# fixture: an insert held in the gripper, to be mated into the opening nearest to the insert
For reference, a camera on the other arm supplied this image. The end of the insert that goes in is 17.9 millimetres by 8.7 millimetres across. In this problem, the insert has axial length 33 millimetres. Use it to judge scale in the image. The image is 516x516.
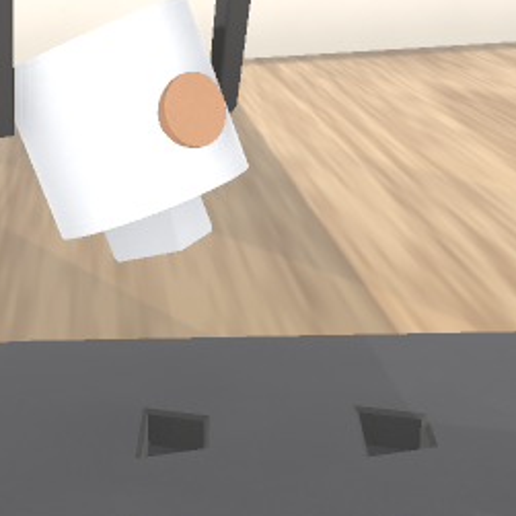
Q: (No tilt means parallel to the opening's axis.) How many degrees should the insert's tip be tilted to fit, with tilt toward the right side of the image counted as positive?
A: -19.5°
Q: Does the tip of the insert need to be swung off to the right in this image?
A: No.
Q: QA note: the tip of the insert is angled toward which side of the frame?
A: Right
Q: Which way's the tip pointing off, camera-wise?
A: Toward the camera.
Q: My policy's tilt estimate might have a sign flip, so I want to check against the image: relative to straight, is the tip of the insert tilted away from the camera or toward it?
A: The tip is tilted toward the camera.
